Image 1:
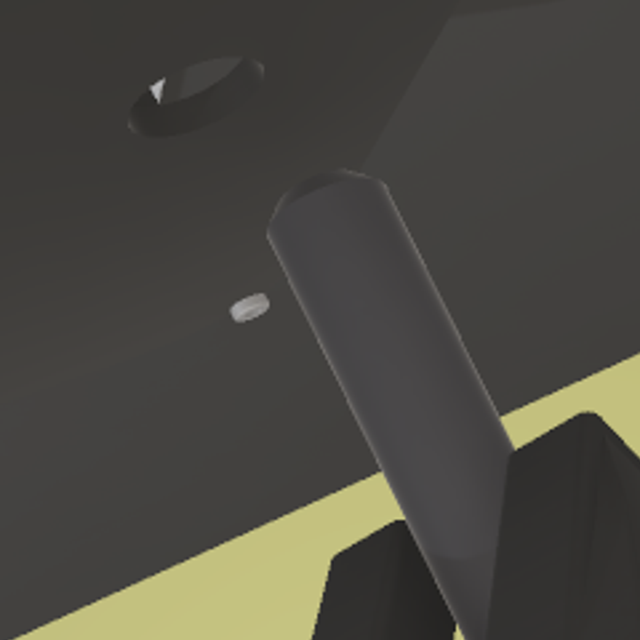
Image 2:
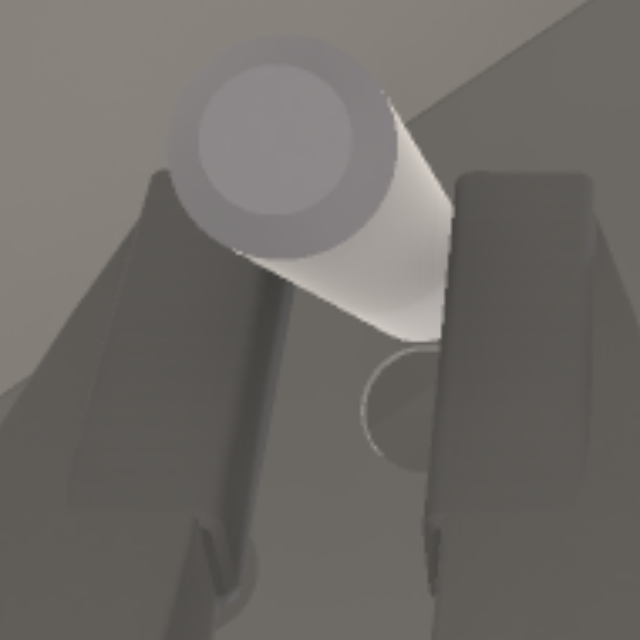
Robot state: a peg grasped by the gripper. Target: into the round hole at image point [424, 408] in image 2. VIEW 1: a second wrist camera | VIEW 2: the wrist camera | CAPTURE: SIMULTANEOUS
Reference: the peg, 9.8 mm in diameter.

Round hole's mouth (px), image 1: (197, 98)
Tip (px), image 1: (317, 192)
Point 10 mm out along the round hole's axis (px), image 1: (265, 225)
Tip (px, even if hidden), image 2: (422, 279)
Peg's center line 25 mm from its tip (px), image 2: (382, 242)
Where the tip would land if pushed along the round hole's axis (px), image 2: (431, 292)
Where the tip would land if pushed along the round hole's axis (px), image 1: (275, 113)

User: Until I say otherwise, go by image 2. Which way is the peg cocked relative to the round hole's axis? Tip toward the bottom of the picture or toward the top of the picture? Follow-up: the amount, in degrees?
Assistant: 3.6° up

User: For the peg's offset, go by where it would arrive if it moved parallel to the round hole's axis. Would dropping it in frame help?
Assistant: Yes

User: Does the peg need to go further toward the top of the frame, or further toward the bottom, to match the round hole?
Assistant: Further toward the bottom

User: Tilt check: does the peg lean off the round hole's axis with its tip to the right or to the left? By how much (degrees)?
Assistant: 0.1° left

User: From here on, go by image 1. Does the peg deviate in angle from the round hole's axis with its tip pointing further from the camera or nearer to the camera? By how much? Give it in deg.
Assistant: 3.0° further

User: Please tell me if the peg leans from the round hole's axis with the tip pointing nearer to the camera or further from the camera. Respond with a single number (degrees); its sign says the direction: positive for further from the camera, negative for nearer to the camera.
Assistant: +3.0
